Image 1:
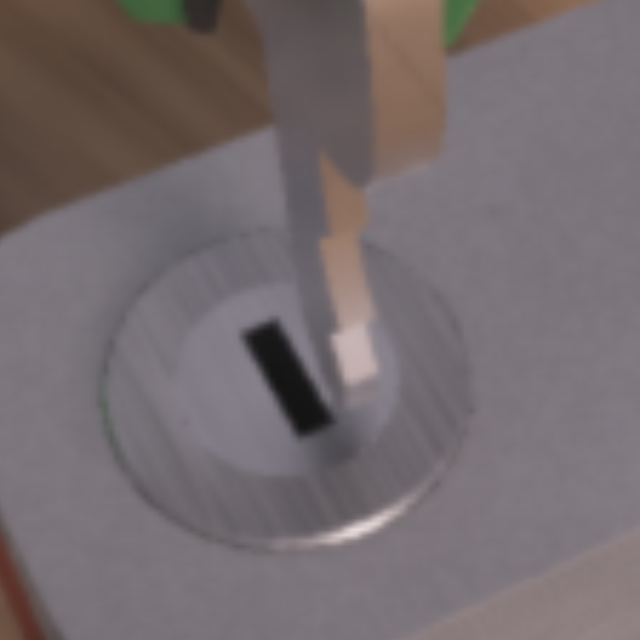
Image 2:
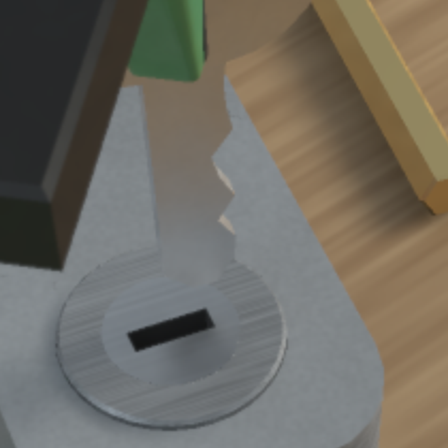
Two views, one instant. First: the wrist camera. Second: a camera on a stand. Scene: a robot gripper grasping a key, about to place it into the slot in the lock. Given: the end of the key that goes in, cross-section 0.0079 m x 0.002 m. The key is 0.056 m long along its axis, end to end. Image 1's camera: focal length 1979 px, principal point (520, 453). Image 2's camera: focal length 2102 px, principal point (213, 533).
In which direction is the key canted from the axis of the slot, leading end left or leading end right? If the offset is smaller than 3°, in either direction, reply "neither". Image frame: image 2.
neither
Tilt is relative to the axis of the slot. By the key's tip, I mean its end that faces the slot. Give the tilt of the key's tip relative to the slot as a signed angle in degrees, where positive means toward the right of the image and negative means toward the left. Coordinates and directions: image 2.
+2°
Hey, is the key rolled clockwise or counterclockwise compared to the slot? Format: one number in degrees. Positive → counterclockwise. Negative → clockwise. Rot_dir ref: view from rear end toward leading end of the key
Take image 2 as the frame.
-4
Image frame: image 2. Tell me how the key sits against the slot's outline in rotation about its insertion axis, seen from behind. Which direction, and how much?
Clockwise, 4 degrees
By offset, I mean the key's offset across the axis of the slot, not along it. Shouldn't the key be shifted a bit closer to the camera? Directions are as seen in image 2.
Yes
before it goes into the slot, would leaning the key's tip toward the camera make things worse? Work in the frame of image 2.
no
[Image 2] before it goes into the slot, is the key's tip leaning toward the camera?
no
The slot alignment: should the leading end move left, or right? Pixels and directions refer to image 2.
left
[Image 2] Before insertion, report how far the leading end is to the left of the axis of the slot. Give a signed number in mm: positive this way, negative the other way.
-3
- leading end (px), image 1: (345, 386)
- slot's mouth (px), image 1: (287, 378)
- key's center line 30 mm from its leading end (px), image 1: (308, 59)
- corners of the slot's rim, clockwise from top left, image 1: (239, 333), (277, 318), (336, 423), (298, 440)
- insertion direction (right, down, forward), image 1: [-0.06, 0.45, 0.89]
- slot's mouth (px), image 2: (170, 330)
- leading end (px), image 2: (202, 276)
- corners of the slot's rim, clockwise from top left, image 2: (126, 333), (206, 308), (215, 327), (135, 352)
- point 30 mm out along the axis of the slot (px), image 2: (160, 114)
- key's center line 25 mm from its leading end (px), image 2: (186, 102)
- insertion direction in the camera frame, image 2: [0.02, 0.55, 0.84]
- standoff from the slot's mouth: 4 mm
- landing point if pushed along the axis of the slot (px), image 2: (203, 303)
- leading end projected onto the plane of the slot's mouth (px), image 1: (346, 418)
